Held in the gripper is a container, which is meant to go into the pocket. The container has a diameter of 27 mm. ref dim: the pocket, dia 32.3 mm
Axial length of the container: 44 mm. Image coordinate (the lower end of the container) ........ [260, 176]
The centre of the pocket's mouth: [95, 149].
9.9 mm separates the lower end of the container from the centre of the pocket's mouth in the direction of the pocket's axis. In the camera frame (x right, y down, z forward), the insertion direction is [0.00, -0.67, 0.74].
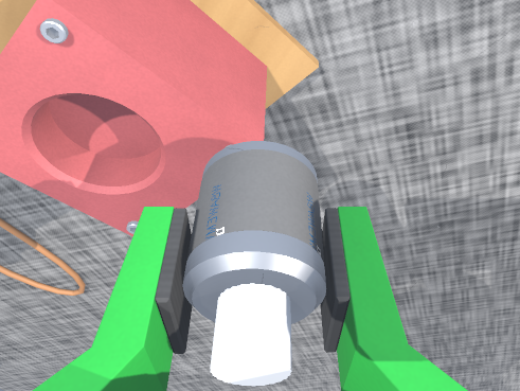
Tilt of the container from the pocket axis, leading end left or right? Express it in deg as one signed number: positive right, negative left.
0

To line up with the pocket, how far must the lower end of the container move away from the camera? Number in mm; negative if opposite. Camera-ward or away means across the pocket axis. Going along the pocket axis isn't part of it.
14.1

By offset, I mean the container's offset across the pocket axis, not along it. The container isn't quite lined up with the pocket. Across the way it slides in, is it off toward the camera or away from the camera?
toward

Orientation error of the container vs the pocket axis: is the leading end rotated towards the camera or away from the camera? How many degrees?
0°
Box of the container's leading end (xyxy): [212, 141, 308, 206]
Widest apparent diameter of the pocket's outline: 135 px
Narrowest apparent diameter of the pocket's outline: 85 px
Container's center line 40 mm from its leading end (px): [252, 348]
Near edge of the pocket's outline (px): [99, 101]
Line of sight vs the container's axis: 47°
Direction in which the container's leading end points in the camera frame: [0.00, -0.67, 0.74]
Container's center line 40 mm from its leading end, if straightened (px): [252, 348]
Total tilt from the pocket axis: 0°
